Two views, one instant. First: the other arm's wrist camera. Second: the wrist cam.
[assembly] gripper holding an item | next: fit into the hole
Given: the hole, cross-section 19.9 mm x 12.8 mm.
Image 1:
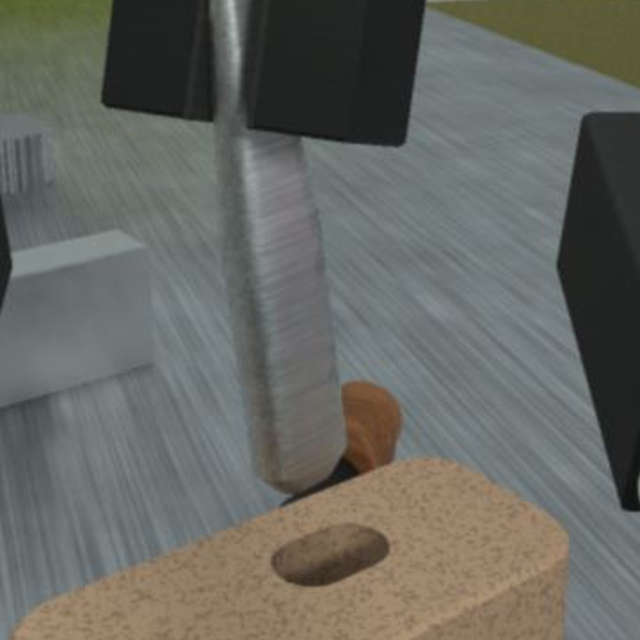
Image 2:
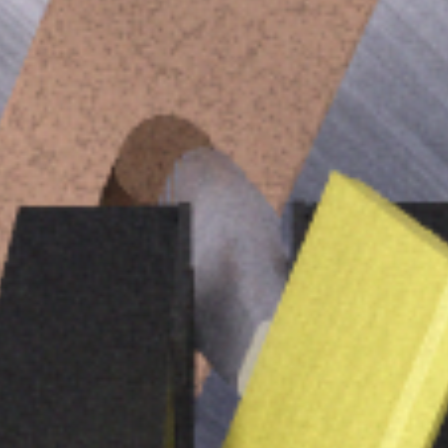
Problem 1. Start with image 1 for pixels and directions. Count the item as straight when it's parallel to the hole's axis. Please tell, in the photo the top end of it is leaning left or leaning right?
left
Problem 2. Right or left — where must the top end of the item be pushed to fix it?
It must be pushed to the right.
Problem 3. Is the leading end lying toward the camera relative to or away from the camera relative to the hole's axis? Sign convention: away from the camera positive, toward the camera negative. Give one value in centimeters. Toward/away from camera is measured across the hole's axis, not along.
0.21
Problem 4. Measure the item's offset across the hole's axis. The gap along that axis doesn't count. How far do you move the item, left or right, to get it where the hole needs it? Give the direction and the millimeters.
4.3 mm right
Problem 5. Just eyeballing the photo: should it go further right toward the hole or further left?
It should go further right.
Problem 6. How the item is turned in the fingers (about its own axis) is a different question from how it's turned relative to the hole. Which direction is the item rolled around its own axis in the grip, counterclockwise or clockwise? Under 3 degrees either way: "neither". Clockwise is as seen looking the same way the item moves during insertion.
clockwise
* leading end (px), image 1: (303, 478)
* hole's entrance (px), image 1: (330, 553)
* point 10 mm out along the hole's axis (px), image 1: (331, 497)
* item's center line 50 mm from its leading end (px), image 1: (261, 170)
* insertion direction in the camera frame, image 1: [0.01, 0.95, 0.32]
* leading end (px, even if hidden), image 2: (192, 206)
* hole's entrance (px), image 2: (156, 188)
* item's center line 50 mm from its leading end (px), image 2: (231, 283)
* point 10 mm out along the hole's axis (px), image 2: (153, 205)
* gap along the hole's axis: 1.19 cm
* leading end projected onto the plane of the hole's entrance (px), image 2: (193, 187)
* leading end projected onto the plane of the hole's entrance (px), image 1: (303, 545)
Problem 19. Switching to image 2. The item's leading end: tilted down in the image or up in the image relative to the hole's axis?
down
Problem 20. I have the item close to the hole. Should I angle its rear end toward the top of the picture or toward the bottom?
Bottom
